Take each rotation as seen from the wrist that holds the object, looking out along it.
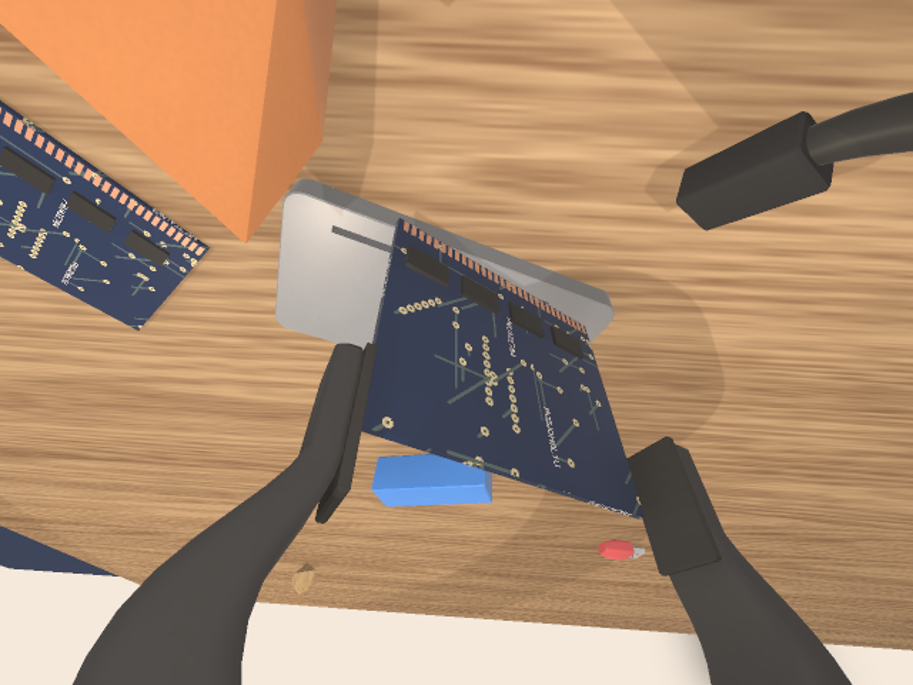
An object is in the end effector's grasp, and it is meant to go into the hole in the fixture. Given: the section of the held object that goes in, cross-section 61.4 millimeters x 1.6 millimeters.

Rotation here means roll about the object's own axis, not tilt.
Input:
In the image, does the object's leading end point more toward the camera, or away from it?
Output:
away

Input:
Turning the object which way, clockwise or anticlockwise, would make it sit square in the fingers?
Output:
anticlockwise

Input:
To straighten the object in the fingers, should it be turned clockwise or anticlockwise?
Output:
anticlockwise
